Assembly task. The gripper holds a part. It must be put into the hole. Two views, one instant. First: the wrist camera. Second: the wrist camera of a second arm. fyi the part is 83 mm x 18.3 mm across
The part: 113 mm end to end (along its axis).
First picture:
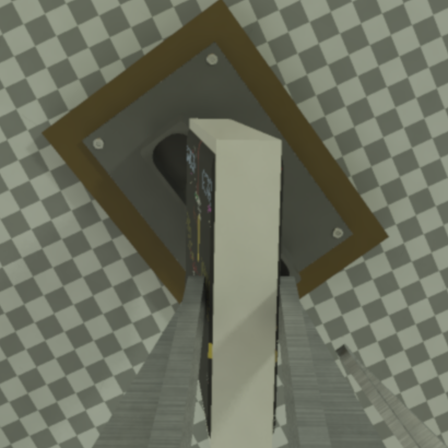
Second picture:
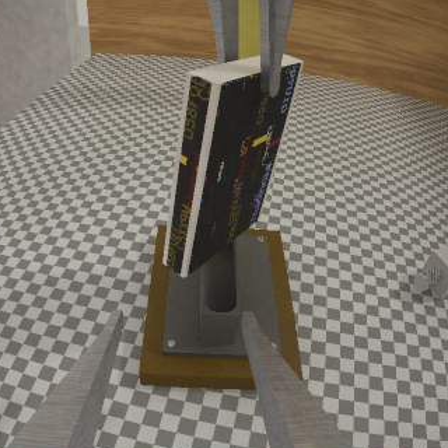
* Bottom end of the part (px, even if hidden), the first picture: (208, 221)
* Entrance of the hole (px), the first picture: (222, 217)
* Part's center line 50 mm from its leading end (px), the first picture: (220, 248)
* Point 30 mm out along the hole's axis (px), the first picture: (225, 237)
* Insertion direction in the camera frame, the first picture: [-0.06, -0.23, 0.97]
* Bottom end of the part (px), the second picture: (215, 238)
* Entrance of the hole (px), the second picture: (220, 260)
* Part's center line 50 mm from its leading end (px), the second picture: (230, 171)
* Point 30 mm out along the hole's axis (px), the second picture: (223, 225)
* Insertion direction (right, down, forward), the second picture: [-0.01, 0.69, 0.72]
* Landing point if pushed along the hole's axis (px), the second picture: (214, 254)
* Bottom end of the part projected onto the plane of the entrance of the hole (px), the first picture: (207, 212)
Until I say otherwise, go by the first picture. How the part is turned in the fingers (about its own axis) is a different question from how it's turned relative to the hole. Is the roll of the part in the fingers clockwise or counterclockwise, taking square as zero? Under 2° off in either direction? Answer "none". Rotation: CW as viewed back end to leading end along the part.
none
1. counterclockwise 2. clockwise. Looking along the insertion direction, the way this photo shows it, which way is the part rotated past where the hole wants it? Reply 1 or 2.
2
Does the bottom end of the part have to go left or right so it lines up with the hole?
Right
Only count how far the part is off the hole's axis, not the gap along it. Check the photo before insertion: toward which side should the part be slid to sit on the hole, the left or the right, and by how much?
The right, 6 mm
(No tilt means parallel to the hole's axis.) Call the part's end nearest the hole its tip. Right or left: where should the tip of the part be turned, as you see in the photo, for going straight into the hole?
right
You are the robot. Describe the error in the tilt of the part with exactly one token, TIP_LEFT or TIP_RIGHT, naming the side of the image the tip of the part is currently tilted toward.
TIP_LEFT
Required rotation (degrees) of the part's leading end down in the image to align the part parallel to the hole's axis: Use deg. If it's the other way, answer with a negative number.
-5
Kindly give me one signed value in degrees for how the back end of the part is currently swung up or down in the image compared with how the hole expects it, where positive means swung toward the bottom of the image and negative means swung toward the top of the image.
-5°
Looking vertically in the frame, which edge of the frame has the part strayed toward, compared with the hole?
The top edge
